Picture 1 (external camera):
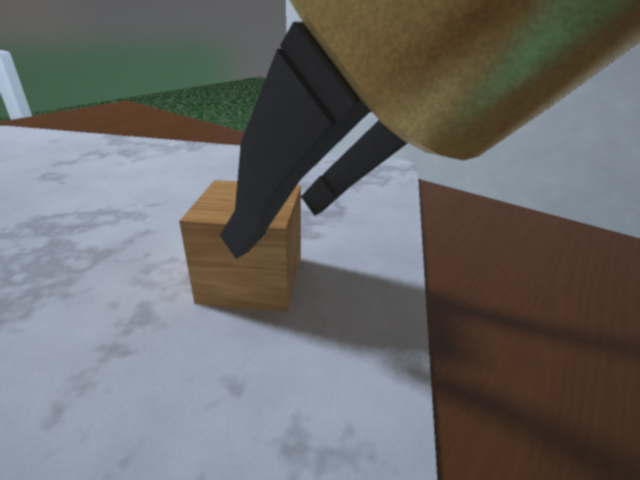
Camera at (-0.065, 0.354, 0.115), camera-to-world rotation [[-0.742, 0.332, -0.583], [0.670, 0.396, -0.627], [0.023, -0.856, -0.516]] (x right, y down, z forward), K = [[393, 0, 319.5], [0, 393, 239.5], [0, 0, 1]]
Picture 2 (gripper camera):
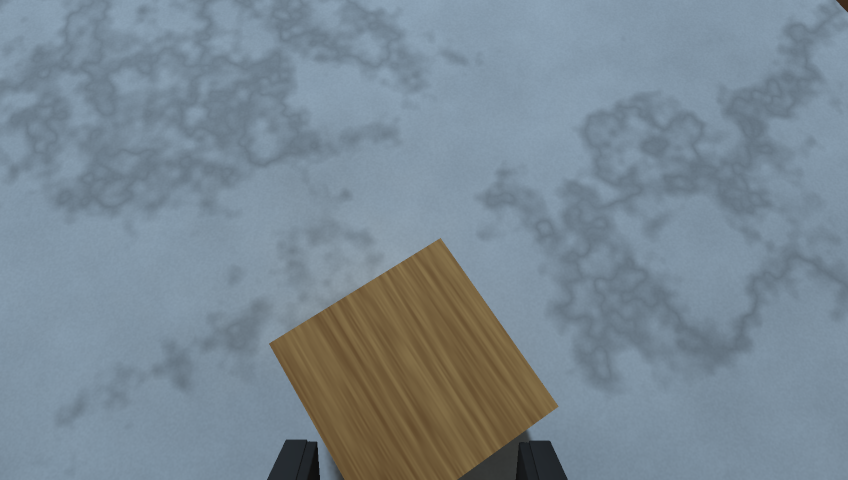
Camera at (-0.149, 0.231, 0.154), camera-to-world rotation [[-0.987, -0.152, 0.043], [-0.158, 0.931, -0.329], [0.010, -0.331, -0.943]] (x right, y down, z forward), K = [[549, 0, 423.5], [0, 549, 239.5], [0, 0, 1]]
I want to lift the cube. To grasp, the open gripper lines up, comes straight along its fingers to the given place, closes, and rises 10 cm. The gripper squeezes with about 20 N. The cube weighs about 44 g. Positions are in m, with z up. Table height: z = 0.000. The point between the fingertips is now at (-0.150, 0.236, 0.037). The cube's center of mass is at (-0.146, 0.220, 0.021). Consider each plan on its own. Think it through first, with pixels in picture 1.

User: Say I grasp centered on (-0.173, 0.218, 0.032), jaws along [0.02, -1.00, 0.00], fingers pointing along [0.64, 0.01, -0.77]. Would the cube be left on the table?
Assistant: Open fingertips: (268, 191) and (320, 218)
Their height above the table: 0.032 m
Way in: clear.
The fingers overlap it by 0.009 m from their tips.
They meet a corner or a slope.
That's too steep for friction to hold.
Answer: Yes

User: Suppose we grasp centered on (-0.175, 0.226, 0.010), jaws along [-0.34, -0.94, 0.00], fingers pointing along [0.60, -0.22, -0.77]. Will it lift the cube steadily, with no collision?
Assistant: Open fingertips: (293, 229) and (320, 268)
Their height above the table: 0.010 m
Way in: clear.
The fingers overlap it by 0.004 m from their tips.
They meet a corner or a slope.
That's too steep for friction to hold.
Answer: No.
